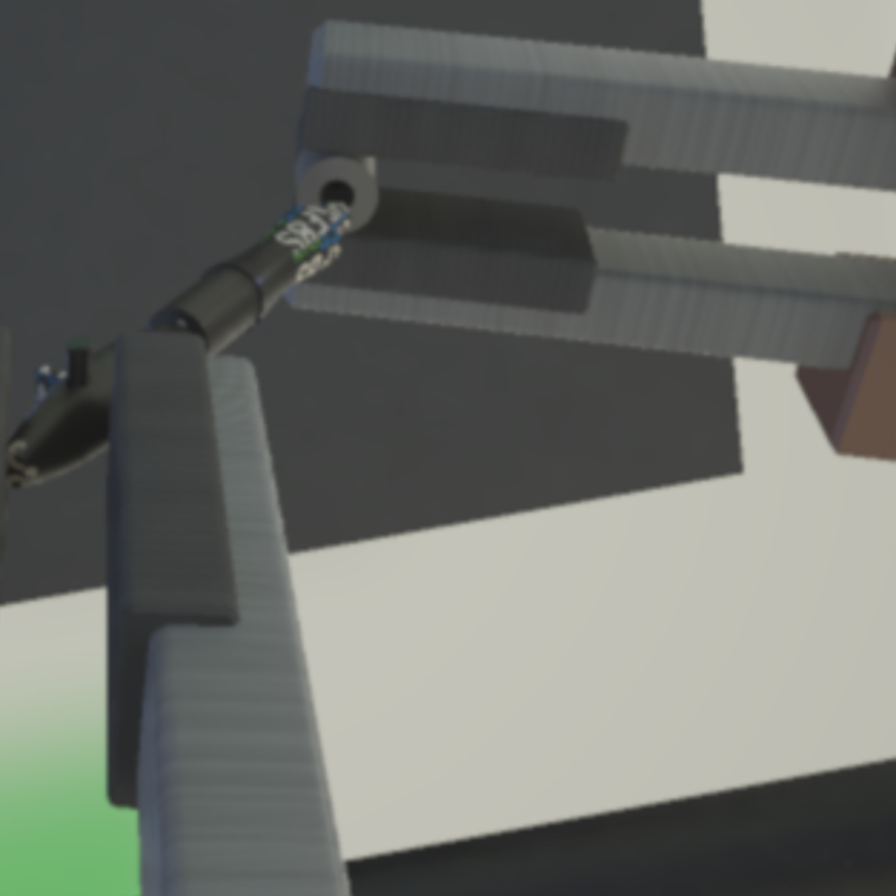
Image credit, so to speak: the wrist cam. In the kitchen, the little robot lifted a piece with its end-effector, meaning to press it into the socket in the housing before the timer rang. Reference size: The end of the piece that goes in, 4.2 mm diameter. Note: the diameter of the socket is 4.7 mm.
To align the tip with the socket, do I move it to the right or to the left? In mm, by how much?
0 mm

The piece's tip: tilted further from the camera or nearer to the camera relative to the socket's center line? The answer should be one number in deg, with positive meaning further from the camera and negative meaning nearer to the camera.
5

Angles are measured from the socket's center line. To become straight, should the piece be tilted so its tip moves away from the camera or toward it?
It should be tilted so its tip moves toward the camera.

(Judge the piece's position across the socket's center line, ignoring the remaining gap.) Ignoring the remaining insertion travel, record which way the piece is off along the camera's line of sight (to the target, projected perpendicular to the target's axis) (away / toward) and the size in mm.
Away, 1 mm

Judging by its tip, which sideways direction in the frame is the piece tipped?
Right

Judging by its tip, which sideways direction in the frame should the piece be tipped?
Left
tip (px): [336, 216]
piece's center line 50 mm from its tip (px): [141, 368]
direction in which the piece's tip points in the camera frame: [0.48, -0.40, 0.78]
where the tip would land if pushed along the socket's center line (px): [335, 205]
